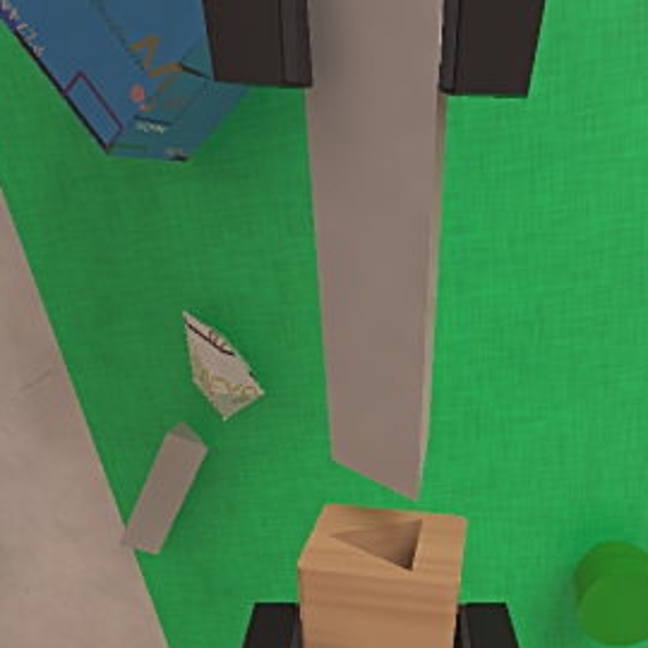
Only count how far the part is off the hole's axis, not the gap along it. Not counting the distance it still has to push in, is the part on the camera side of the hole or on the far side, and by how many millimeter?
On the far side, 5.1 mm.

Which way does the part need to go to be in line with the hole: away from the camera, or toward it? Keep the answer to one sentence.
It needs to go toward the camera.

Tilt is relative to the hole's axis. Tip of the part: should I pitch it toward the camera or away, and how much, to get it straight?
Toward, 14.4°

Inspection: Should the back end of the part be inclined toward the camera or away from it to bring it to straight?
The back end should be inclined 14.4° away from the camera.
